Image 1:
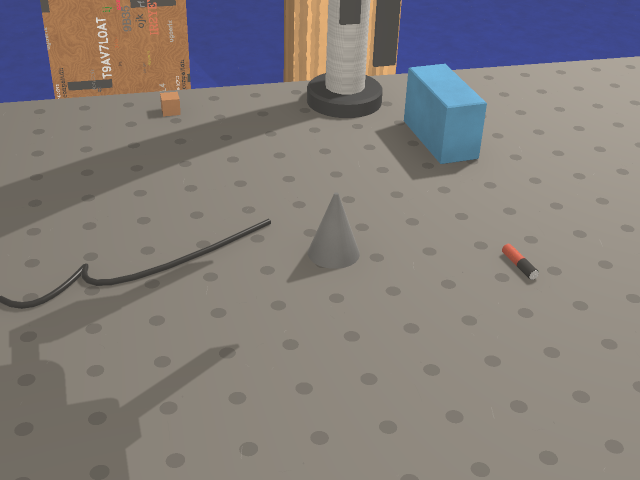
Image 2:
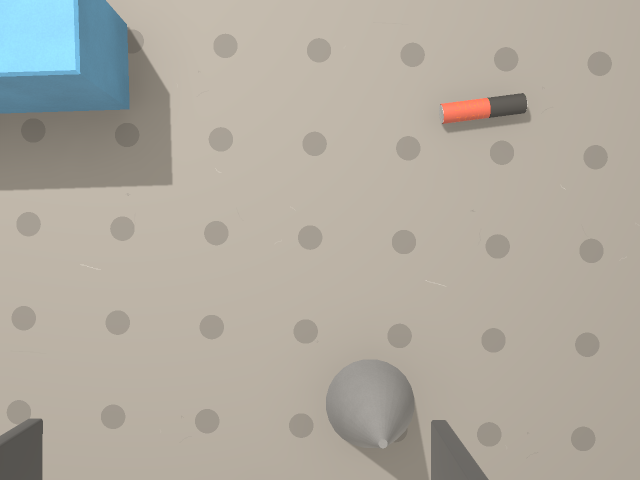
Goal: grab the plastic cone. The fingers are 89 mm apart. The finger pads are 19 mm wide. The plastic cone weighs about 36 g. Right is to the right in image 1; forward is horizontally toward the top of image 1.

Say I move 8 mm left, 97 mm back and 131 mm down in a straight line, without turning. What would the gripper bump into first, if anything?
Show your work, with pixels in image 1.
Path of the gripper's tip: (365, 43) to (352, 236)
Height above the table: 179 mm to 48 mm
After 155 mm, a finger hits the plastic cone at (335, 198).
Answer: The plastic cone
